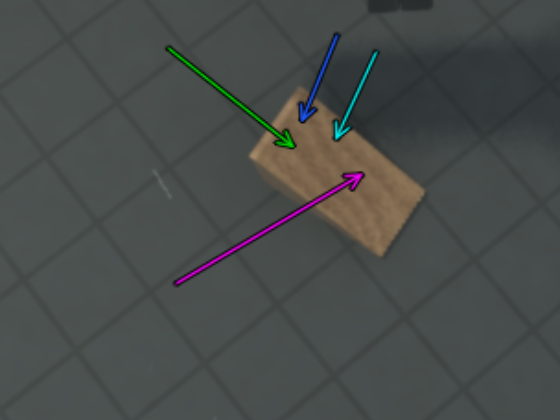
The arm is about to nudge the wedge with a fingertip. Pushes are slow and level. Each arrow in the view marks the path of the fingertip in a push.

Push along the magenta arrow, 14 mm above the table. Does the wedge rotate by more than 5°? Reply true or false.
true
